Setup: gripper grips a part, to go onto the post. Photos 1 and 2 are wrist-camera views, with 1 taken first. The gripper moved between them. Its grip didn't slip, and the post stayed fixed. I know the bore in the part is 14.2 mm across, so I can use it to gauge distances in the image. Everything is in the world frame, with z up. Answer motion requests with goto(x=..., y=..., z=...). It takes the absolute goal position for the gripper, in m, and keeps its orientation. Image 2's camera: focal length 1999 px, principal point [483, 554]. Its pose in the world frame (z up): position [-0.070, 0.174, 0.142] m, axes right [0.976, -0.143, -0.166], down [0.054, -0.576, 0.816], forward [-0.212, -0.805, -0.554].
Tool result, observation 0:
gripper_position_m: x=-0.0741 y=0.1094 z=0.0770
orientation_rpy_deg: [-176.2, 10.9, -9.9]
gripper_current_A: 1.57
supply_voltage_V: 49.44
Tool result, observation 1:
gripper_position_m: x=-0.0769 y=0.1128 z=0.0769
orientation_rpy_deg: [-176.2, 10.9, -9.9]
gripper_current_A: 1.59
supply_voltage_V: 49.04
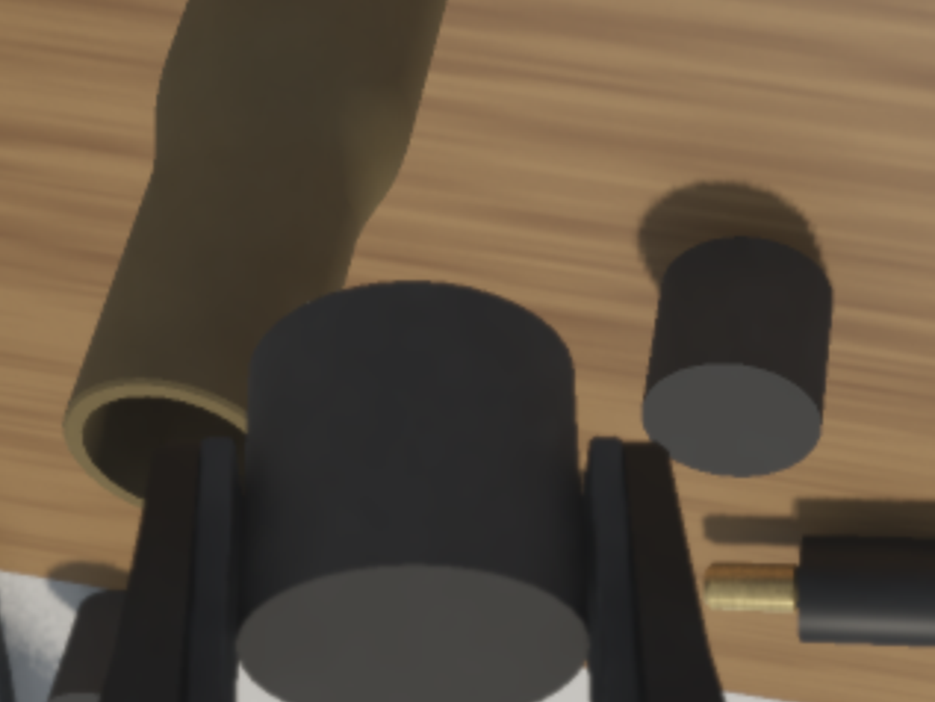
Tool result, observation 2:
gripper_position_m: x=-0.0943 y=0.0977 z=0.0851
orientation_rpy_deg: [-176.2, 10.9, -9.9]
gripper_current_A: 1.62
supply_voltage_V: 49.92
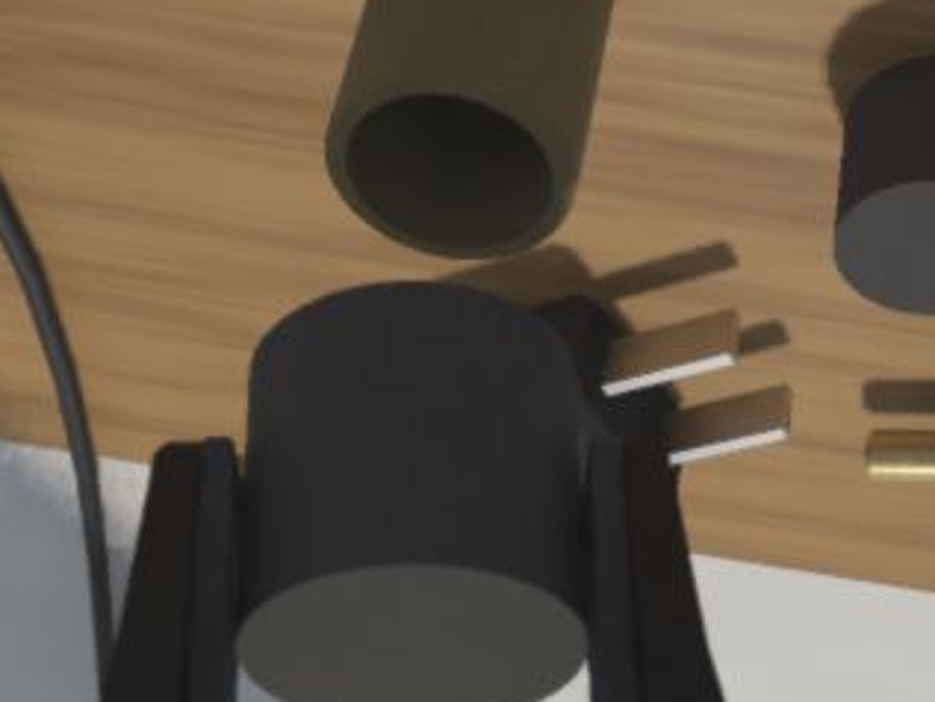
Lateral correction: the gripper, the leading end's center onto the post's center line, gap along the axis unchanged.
goto(x=-0.0933, y=0.1025, z=0.0851)

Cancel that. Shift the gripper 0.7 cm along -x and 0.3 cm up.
goto(x=-0.1013, y=0.0977, z=0.0881)
